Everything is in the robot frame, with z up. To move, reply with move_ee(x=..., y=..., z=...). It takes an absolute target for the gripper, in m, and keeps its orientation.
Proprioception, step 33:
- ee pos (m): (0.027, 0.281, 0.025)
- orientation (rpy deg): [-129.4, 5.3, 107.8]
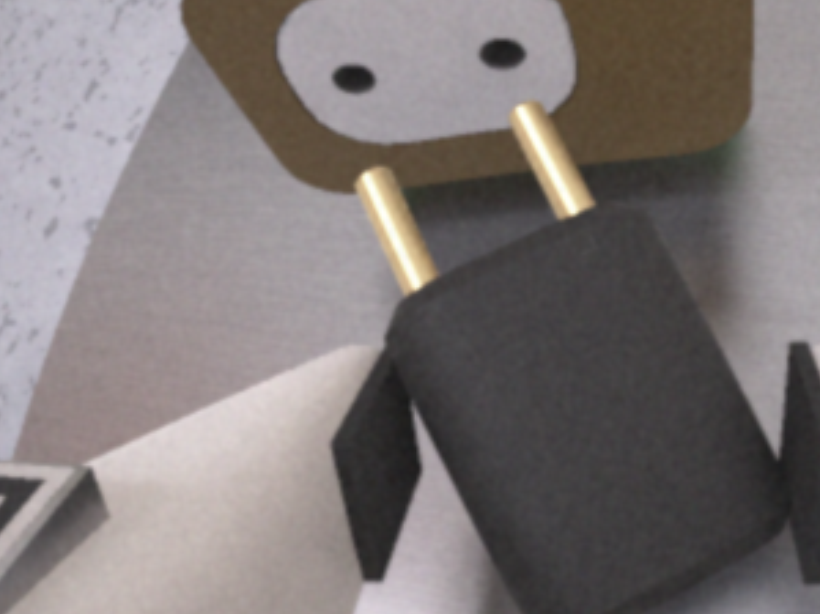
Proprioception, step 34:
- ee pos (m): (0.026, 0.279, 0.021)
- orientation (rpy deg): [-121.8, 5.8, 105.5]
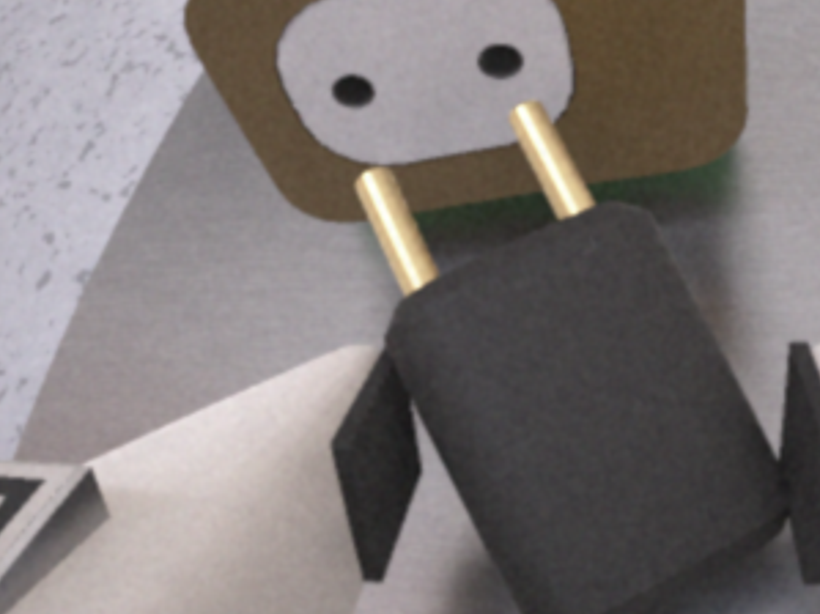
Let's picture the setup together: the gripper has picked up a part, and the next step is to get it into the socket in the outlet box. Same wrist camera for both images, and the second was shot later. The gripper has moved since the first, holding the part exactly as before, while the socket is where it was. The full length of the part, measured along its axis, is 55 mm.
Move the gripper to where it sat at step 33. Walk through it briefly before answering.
Now at (0.026, 0.279, 0.021)
Move by (0.001, 0.002, 0.004)
x: 0.026 + 0.001 = 0.027
y: 0.279 + 0.002 = 0.281
z: 0.021 + 0.004 = 0.025
So: move_ee(x=0.027, y=0.281, z=0.025)

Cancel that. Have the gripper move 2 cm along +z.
move_ee(x=0.026, y=0.279, z=0.041)
